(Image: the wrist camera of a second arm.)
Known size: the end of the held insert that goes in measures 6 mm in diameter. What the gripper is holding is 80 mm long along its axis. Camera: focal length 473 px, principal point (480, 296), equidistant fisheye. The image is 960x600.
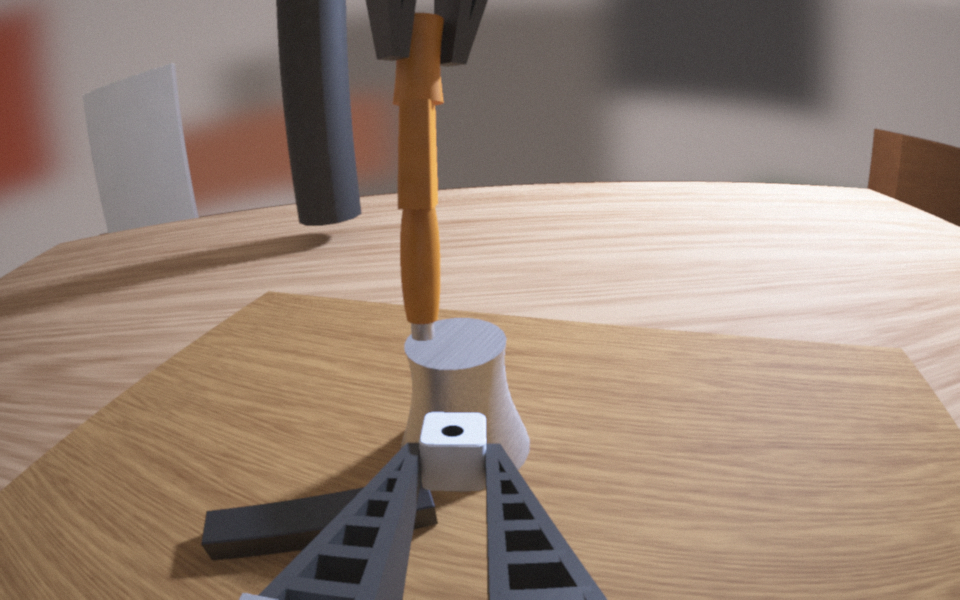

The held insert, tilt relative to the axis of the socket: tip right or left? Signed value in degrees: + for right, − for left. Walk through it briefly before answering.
Tip at (423, 337)
50 mm back along its center line: (418, 138)
If it were straight, that would be at (418, 138)
The difference has a component of 0.0 px left
At about 4.2 px/mm, that's 0.0 / 4.2 = 0.0 mm
Its back end leans asin(0.0 / 50) = 0° that way
Answer: 0

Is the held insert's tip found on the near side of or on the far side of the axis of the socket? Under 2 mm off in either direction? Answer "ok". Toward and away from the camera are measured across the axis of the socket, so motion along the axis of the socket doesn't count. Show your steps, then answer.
Tip at (423, 337), socket at (452, 430)
Gap along the axis ≈ 28.0 mm
Pushed straight in, it lands at (427, 429)
Its miss has a component of 2.0 px to the far side
Scale that way ≈ 1.87 px/mm
Offset = 2.0 / 1.87 = 1.1 mm
Answer: ok
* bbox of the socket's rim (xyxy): [441, 425, 463, 436]
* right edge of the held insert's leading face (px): (434, 336)
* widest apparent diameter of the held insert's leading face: 23 px
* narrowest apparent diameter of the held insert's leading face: 8 px
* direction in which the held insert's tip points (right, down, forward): [0.00, 0.96, 0.27]
